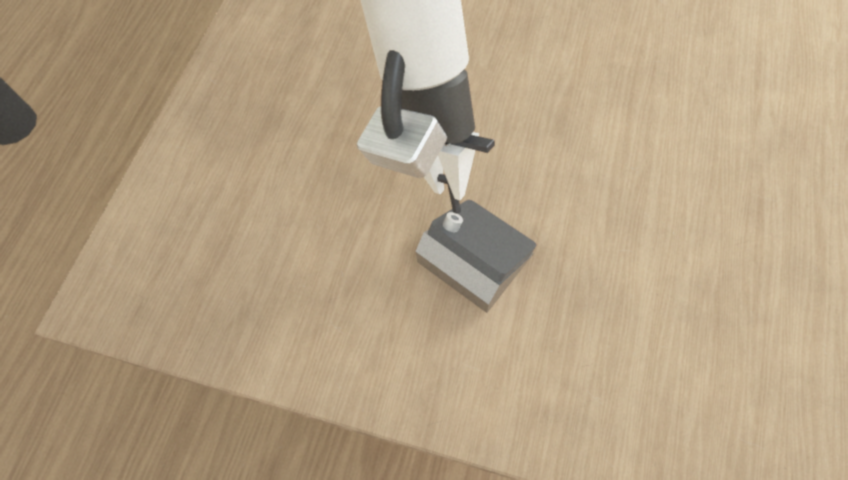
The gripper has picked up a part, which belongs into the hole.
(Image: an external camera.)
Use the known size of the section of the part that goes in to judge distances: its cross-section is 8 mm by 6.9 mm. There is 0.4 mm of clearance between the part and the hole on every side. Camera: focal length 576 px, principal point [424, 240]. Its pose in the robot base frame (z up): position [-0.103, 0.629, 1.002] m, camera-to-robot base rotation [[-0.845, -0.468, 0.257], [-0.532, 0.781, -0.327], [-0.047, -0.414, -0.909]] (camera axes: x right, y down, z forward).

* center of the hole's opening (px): [454, 217]
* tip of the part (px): [457, 211]
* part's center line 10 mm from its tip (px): [455, 202]
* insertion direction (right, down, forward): [-0.33, 0.76, 0.56]
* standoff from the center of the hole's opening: 8.6 mm
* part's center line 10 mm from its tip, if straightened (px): [461, 202]
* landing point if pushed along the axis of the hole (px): [453, 219]

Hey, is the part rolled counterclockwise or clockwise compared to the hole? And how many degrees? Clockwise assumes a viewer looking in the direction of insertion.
Hard to tell from this view: somewhere between 6 degrees clockwise and 44 degrees counterclockwise. I'd look again from closer, or from another side.

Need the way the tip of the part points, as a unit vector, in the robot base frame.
[-0.32, 0.24, -0.92]

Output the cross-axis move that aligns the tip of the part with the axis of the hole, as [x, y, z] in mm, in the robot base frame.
[0.2, -2.6, -1.9]

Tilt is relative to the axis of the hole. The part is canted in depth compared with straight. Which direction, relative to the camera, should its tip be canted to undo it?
Toward the camera

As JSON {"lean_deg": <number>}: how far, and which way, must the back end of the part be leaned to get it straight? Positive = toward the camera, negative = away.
{"lean_deg": -16}

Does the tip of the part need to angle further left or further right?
Further left

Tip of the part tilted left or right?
Right

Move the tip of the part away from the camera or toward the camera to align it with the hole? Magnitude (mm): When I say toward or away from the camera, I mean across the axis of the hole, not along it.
3.2 mm away

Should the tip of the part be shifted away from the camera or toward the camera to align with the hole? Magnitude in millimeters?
3.2 mm away
